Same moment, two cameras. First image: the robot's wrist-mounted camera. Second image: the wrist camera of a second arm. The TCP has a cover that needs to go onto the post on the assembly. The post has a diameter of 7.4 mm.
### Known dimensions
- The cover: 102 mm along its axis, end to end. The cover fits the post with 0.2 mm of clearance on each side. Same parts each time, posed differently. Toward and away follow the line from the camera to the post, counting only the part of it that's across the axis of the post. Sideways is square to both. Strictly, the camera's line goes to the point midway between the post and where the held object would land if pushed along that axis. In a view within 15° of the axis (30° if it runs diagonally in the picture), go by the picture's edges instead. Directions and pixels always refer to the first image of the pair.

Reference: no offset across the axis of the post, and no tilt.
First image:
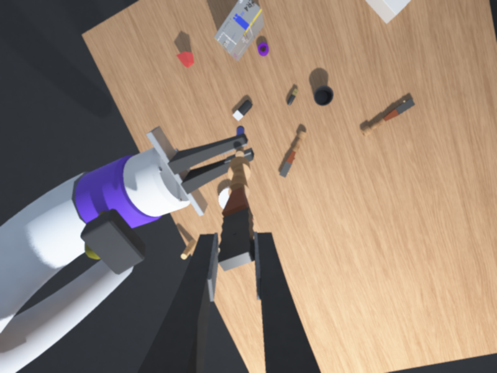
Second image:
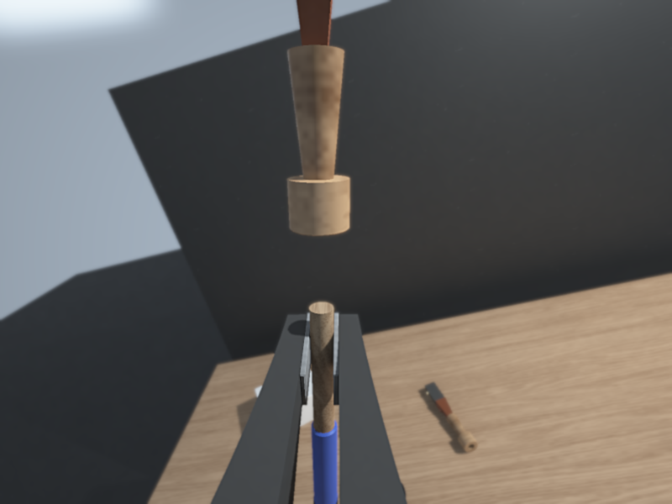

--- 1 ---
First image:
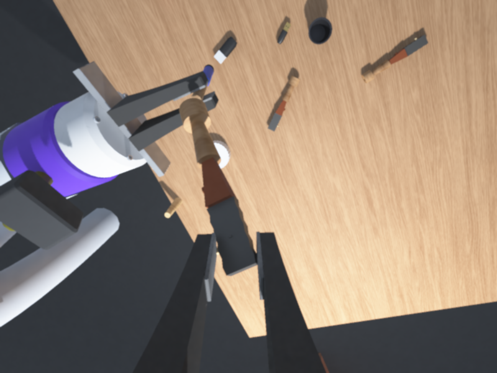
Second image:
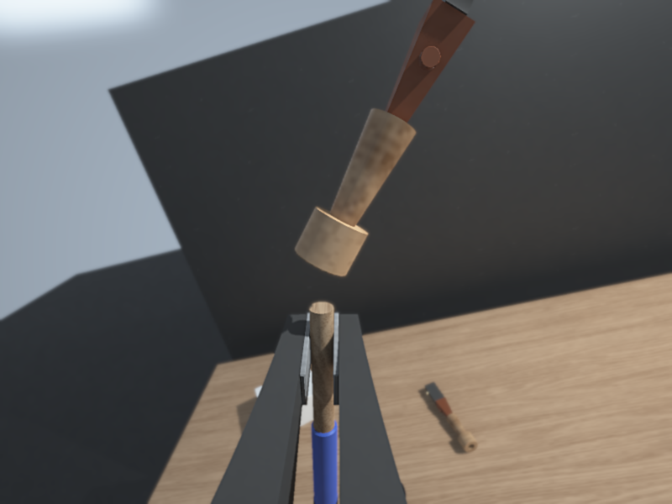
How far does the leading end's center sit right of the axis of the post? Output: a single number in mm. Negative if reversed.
0.0

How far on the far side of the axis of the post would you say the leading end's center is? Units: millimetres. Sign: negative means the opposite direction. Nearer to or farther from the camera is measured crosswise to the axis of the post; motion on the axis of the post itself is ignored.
0.0
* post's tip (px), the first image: (196,100)

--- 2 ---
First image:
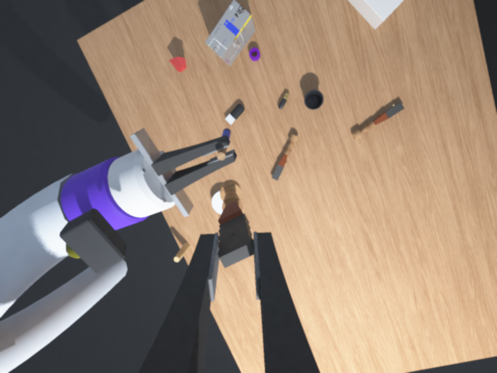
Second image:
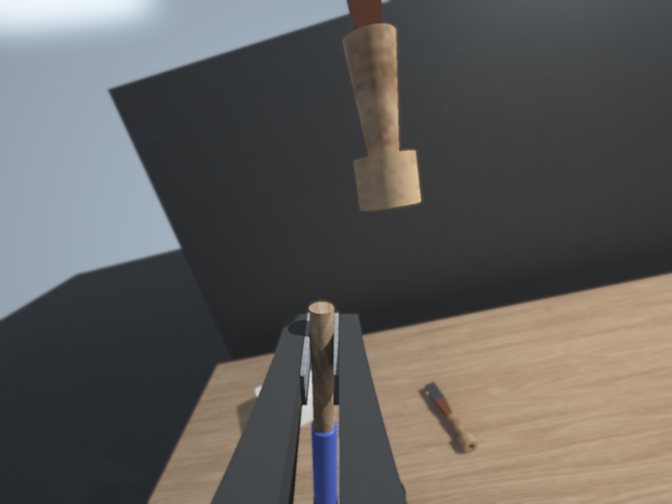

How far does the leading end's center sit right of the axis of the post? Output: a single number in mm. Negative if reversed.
11.9

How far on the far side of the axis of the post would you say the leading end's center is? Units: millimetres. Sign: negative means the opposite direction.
15.3
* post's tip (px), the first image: (221,156)

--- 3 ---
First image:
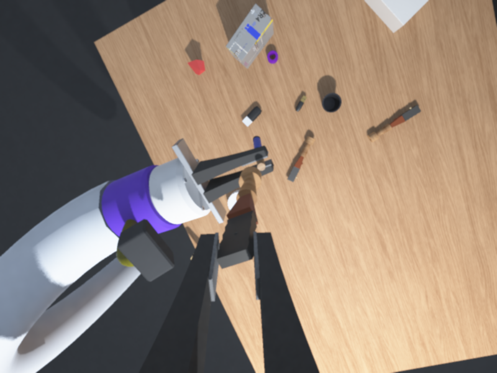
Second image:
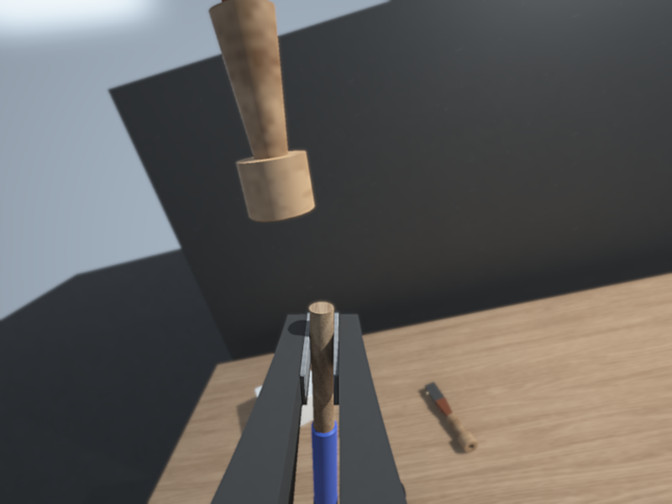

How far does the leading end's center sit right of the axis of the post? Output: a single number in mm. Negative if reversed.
-9.4

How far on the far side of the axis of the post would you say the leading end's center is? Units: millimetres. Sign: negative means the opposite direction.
-6.4
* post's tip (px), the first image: (261,167)
